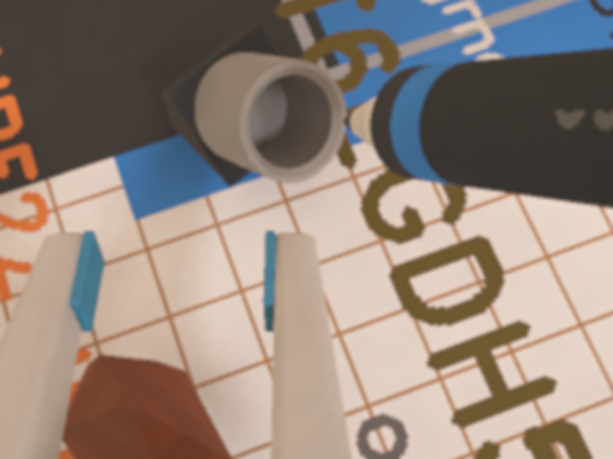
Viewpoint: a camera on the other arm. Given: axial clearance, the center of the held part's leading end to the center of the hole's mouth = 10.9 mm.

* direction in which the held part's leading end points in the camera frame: [-0.42, -0.21, 0.88]
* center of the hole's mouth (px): (295, 123)
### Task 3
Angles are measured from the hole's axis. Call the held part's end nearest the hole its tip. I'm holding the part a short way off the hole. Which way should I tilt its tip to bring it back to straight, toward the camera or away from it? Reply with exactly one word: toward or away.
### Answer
toward
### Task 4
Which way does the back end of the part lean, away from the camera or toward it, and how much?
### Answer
Toward the camera, 5.4 degrees.
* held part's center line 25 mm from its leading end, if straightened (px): (425, 142)
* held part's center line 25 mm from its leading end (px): (418, 123)
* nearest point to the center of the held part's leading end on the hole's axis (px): (322, 131)
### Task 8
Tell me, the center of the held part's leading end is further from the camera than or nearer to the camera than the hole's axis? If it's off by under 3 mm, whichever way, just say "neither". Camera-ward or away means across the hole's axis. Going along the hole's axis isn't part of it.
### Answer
further
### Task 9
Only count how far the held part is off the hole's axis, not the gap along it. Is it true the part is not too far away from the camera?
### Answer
No
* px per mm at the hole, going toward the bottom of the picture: 4.9
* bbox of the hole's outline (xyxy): [253, 75, 335, 170]
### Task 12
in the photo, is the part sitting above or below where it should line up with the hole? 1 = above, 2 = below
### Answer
1
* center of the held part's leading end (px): (347, 121)
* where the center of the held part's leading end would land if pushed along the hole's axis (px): (319, 114)
